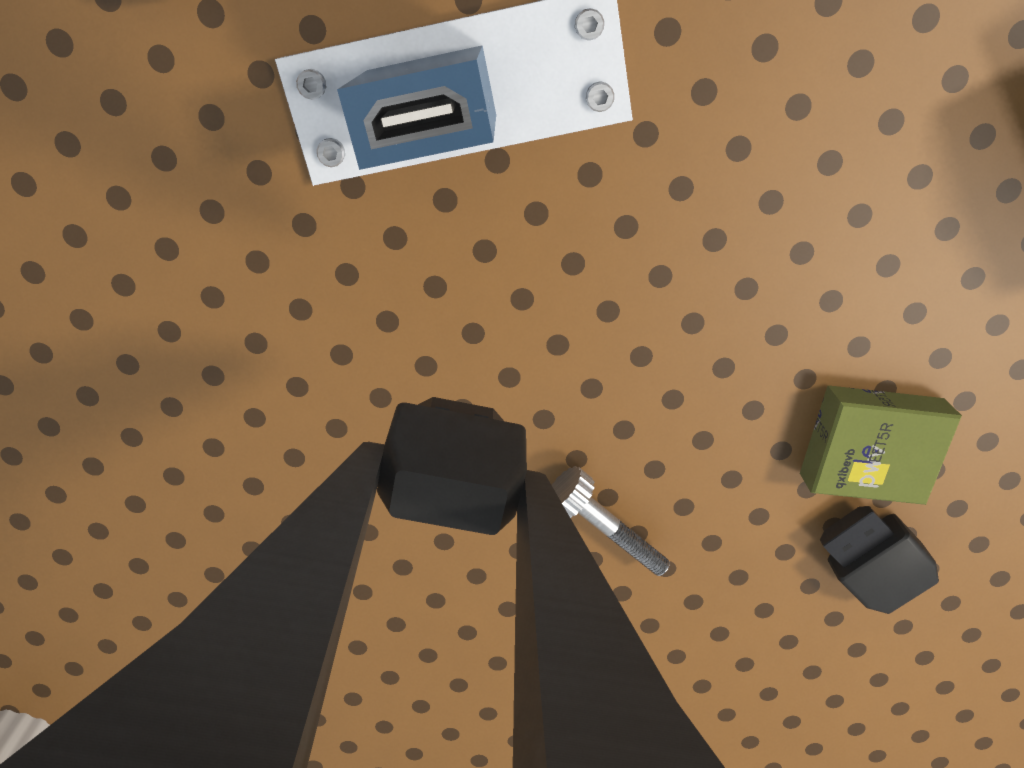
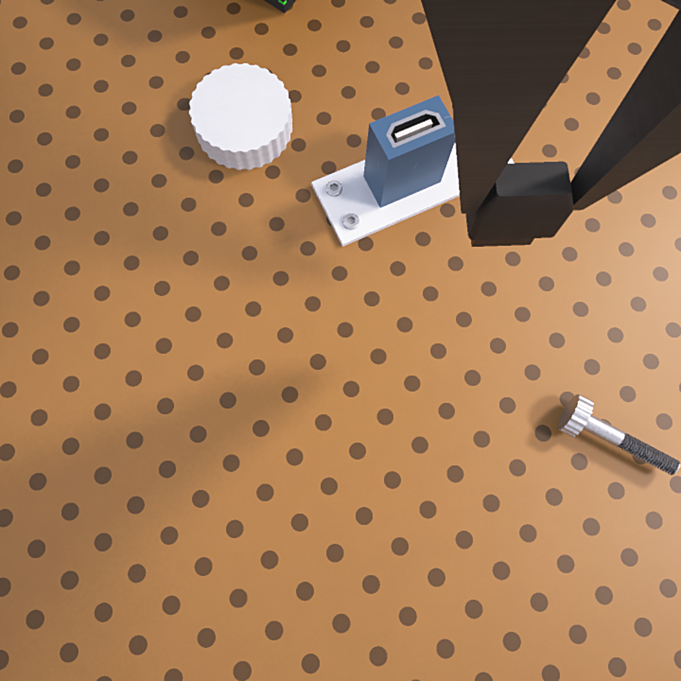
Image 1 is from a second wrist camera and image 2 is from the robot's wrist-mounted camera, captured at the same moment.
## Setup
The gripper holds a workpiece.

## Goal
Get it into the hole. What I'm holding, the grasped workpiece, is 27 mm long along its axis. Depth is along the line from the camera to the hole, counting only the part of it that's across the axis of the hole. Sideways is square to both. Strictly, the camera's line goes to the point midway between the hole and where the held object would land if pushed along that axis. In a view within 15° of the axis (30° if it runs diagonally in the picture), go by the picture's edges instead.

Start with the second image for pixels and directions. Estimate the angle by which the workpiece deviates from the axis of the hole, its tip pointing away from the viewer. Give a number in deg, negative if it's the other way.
-2

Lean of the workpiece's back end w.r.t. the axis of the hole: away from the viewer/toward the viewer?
Away

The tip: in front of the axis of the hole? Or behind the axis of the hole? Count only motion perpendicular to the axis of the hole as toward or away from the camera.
In front

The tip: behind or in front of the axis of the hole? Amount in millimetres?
31.6 mm in front

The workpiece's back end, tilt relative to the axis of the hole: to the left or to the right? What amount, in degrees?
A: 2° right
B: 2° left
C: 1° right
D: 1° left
B

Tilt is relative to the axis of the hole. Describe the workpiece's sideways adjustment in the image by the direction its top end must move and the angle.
Right, 2°

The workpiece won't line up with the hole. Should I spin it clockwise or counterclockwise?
Spin it 23° counterclockwise.

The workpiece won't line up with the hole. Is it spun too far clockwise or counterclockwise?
It's spun 23° too far clockwise.

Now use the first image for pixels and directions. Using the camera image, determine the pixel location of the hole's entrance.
(416, 116)

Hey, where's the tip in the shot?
(460, 414)

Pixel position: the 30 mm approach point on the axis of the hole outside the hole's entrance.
(391, 152)

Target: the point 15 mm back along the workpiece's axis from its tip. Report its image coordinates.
(454, 459)

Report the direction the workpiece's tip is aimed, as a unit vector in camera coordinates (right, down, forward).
[0.01, -0.40, 0.92]

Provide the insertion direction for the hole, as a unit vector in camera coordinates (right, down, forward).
[0.00, -0.44, 0.90]

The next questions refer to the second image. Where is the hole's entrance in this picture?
(414, 126)

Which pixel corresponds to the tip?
(499, 237)

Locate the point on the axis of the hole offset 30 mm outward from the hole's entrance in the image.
(430, 53)

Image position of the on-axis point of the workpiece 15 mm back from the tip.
(516, 207)

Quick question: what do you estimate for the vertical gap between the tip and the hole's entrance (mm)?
17.1

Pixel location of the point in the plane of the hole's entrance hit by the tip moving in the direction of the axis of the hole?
(482, 263)

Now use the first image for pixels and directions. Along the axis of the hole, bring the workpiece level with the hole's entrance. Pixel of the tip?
(465, 369)

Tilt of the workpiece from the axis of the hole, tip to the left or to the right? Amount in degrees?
1° right

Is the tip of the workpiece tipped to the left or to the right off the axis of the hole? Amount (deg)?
1° right
